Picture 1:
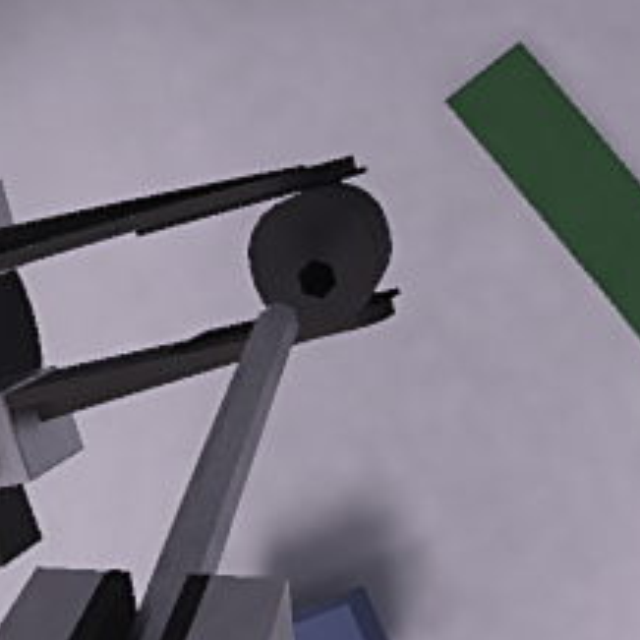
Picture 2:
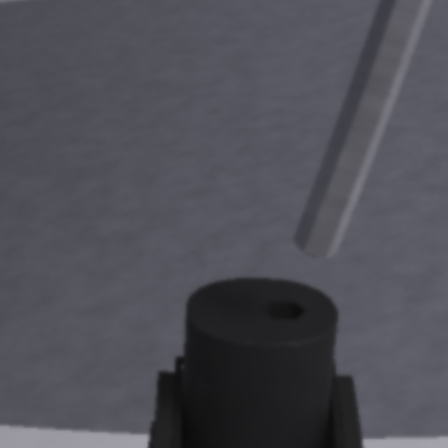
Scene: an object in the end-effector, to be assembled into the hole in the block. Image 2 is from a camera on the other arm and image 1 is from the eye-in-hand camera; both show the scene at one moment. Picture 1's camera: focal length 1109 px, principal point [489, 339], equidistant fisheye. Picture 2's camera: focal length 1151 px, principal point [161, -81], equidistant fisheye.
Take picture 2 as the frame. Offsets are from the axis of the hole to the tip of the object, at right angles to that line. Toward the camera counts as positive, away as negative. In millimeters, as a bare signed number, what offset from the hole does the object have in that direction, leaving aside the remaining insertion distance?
4.1

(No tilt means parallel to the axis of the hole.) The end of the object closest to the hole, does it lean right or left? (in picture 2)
It leans left.

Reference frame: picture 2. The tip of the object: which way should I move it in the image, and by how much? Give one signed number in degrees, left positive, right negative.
-15°
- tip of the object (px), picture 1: [279, 319]
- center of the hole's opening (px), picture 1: [317, 279]
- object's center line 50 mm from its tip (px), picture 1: [191, 554]
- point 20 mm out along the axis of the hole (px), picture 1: [294, 303]
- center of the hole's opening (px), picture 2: [282, 310]
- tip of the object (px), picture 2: [313, 248]
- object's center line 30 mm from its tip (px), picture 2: [400, 14]
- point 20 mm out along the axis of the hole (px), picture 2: [293, 160]
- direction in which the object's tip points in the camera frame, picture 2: [-0.27, 0.93, 0.23]
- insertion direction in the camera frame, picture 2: [-0.03, 0.99, 0.15]
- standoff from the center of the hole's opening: 10.6 mm
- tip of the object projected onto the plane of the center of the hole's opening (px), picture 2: [307, 327]
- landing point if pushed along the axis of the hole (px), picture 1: [292, 305]
